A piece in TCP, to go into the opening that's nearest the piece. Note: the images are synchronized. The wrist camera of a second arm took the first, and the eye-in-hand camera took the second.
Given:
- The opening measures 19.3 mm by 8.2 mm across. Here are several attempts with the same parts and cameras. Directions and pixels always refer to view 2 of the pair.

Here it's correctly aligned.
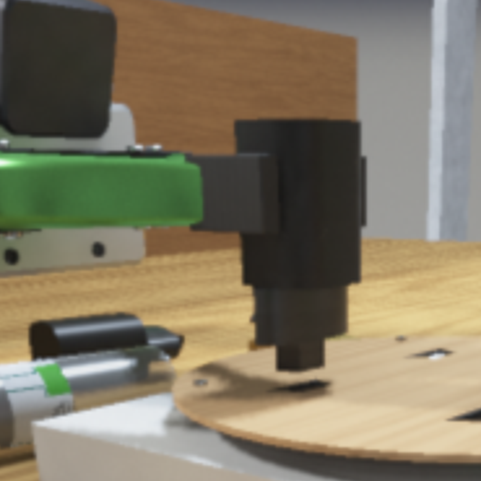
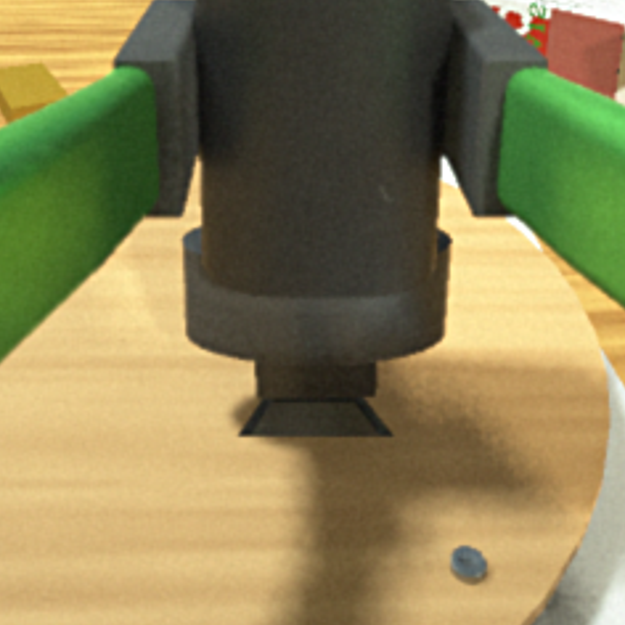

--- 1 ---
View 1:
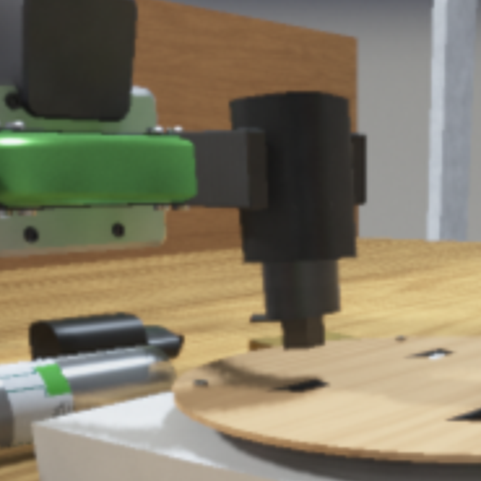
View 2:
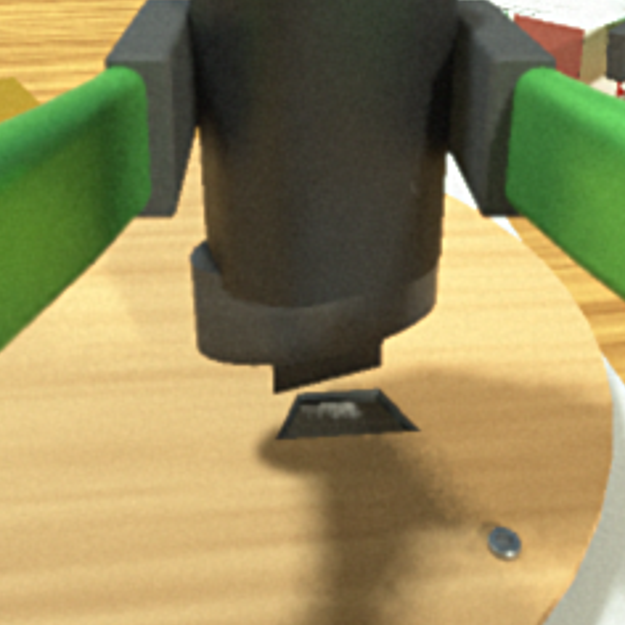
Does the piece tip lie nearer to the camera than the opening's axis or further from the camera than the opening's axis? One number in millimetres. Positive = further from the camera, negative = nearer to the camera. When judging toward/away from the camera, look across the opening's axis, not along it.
-3

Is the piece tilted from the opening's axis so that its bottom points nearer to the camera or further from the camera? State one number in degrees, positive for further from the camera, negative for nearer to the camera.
5

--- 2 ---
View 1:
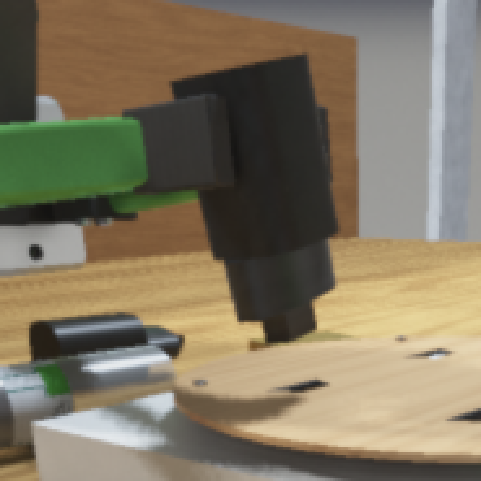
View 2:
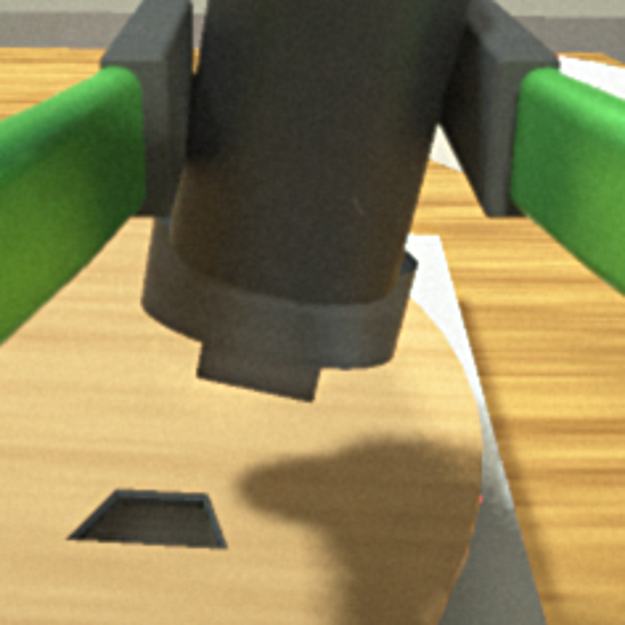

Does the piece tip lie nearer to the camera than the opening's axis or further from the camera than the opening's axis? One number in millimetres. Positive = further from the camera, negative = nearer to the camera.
6

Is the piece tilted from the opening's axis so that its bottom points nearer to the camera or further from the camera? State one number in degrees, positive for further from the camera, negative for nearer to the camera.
7

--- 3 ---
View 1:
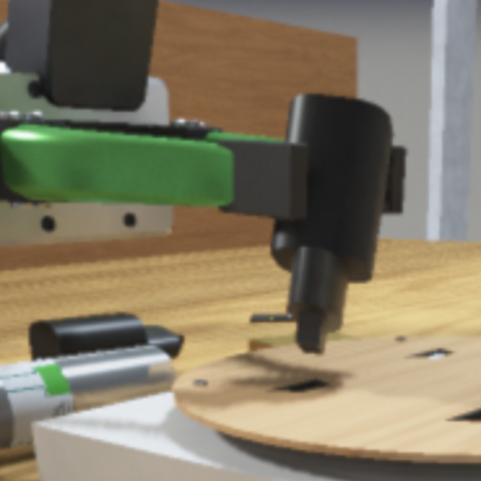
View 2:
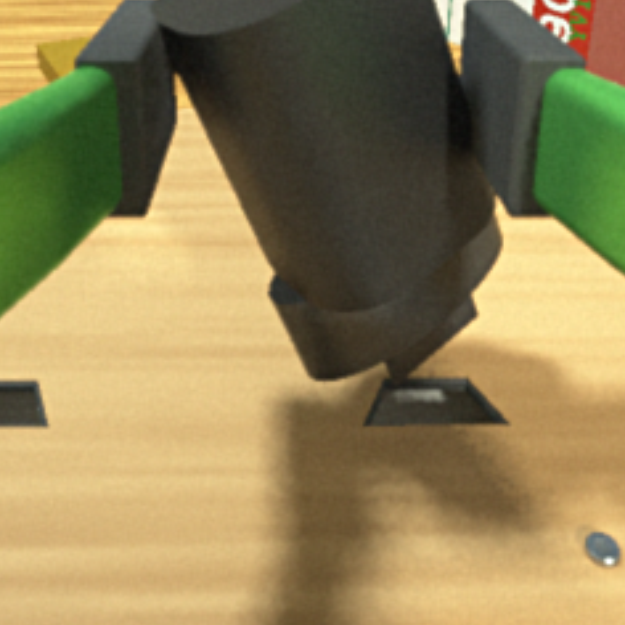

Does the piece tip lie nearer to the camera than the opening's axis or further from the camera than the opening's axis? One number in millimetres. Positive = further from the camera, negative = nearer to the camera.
1

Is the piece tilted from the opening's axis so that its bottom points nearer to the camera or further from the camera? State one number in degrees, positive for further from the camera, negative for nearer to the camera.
10
